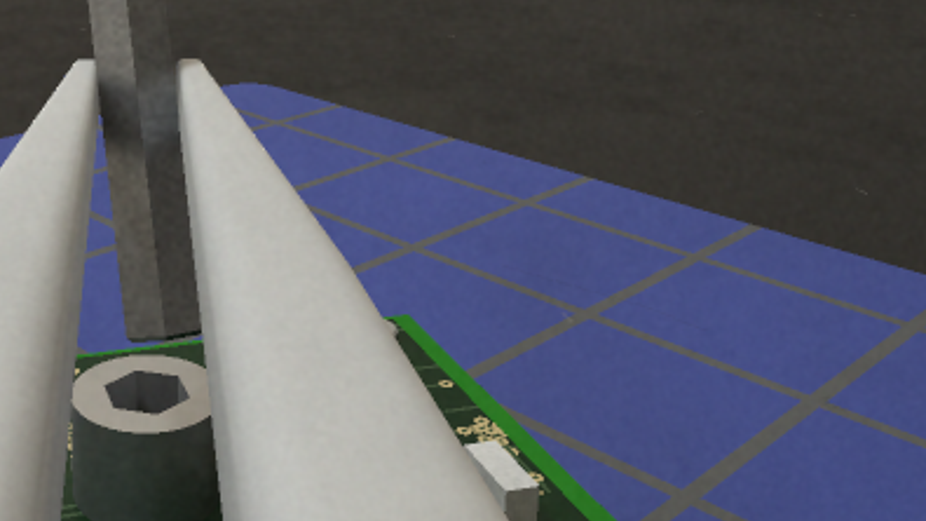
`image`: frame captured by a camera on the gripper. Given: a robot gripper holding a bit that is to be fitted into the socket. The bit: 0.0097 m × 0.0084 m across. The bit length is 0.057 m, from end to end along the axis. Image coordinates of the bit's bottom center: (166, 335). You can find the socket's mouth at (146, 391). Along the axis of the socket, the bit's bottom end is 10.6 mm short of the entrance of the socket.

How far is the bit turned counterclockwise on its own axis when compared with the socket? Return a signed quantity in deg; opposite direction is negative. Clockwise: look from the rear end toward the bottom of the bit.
-13
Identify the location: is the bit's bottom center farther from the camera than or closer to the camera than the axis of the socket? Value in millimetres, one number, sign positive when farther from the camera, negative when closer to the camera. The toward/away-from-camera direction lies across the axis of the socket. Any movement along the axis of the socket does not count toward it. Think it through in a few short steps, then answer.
Bottom at (166, 335), socket at (146, 391)
Gap along the axis ≈ 10.6 mm
Pushed straight in, it lands at (166, 424)
Its miss has a component of 32.8 px closer to the camera
Scale that way ≈ 4.63 px/mm
Offset = 32.8 / 4.63 = 7.1 mm
So: -7.1
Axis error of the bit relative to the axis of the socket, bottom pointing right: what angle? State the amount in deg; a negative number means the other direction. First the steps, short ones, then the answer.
Bottom at (166, 335)
30 mm back along its center line: (134, 61)
If it were straight, that would be at (165, 67)
The difference has a component of 31.6 px left
At about 9.37 px/mm, that's 31.6 / 9.37 = 3.4 mm
Its rear end leans asin(3.4 / 30) = 7° that way, so its bottom points right
So: 7
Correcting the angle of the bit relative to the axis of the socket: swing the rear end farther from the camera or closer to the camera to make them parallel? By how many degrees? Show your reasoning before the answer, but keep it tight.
If it were straight, the bit would be seen about 63° from end-on
It's seen about 83° from end-on
Its rear end leans 83 - 63 = 20° farther from the camera, so its bottom points closer to the camera
So: closer, 20 degrees
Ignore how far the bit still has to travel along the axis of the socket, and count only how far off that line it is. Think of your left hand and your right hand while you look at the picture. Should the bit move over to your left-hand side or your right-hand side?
It should move over to the left-hand side.
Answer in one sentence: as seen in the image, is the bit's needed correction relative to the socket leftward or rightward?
Its needed correction is leftward.
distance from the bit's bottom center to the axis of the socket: 7.4 mm
